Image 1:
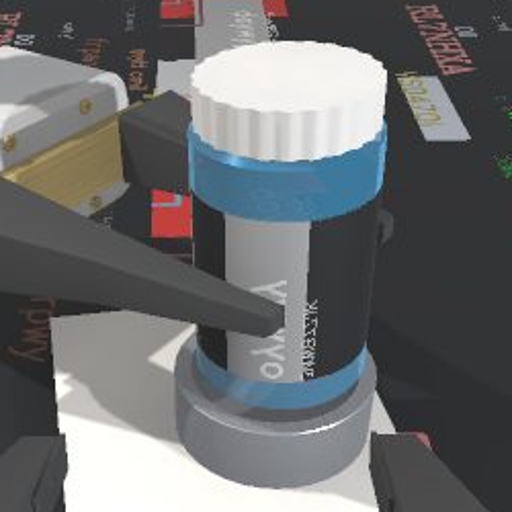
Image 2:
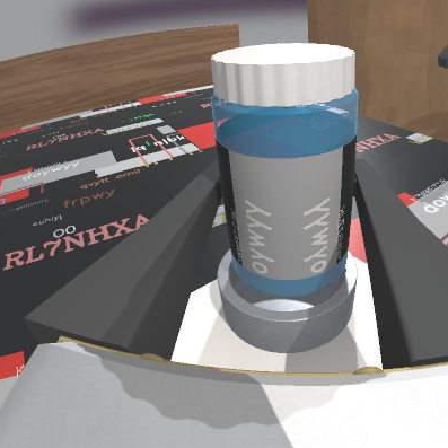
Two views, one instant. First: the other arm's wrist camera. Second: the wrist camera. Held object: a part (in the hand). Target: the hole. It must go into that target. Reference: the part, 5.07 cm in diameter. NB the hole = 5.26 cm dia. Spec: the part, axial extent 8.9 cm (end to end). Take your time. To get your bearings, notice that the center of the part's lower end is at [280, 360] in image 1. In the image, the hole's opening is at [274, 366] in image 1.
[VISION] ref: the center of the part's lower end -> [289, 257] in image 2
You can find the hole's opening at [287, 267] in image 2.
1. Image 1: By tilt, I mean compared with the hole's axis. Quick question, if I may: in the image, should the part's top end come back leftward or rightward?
It should come back 2° rightward.
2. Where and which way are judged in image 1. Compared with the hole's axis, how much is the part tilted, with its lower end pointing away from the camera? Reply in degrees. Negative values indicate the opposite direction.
-1
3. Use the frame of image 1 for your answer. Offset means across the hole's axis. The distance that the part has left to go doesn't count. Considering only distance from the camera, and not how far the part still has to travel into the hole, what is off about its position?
It is too close to the camera
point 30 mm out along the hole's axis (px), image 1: [279, 285]
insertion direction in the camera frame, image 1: [0.02, 0.76, 0.65]
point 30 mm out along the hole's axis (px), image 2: [285, 211]
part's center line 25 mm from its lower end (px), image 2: [288, 211]
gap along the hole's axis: 4 mm
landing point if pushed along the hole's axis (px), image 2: [290, 264]
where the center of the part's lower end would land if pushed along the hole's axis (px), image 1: [279, 371]
